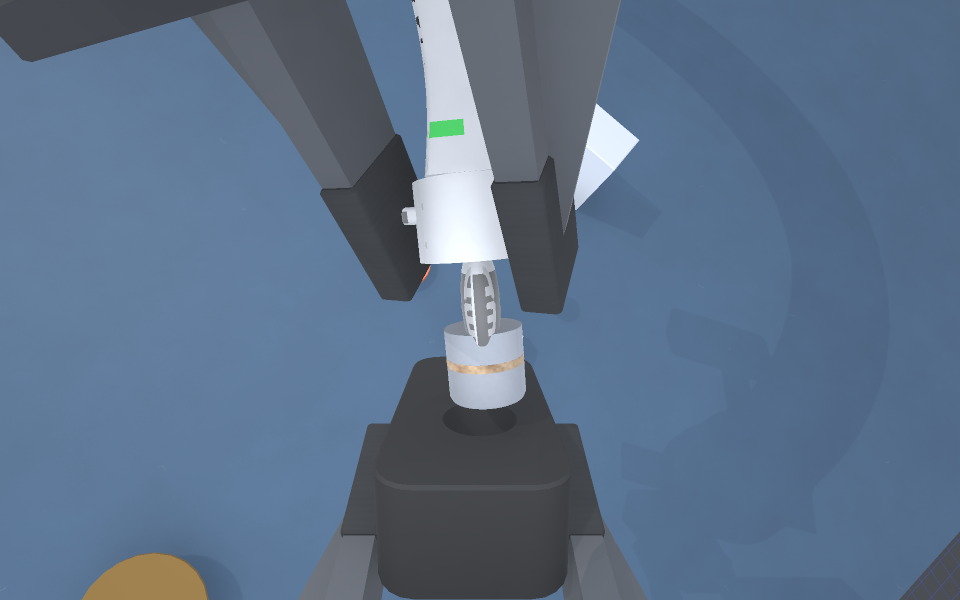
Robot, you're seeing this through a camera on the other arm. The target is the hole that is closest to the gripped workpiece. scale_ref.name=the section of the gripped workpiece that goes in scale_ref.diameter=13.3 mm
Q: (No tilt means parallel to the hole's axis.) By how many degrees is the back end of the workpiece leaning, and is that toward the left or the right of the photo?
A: 5°, toward the left.

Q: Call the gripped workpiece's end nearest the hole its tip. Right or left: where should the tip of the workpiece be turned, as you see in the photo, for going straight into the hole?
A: left

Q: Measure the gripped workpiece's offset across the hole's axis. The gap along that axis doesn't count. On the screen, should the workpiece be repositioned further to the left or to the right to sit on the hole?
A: It should be repositioned further to the left.

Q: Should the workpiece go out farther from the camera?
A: Yes
